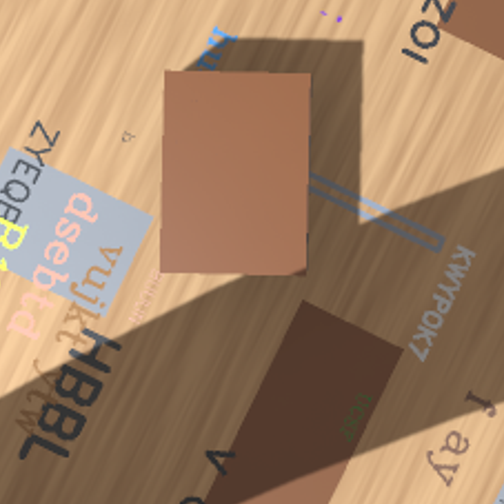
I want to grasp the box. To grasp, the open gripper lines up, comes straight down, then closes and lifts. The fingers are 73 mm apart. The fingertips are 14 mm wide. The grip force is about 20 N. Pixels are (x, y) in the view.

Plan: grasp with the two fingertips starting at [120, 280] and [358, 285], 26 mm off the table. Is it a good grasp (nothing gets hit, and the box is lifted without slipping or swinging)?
No.
